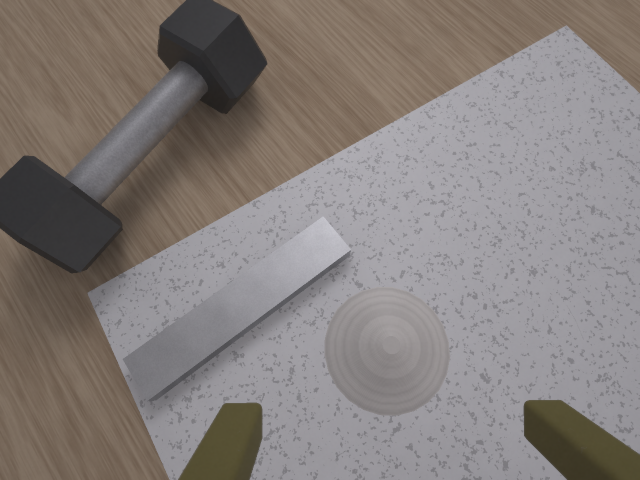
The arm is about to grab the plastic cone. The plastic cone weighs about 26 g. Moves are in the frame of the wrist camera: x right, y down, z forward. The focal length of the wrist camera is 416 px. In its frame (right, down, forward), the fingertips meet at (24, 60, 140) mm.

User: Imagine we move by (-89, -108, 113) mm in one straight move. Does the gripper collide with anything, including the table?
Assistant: Yes

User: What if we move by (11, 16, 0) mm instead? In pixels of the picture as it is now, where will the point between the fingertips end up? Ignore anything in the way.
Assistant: (424, 466)

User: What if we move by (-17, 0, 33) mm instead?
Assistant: (337, 384)

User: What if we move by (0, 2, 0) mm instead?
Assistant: (391, 423)

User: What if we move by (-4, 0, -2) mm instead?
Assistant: (381, 421)

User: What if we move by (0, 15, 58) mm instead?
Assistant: (370, 397)

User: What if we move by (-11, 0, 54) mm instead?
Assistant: (348, 368)
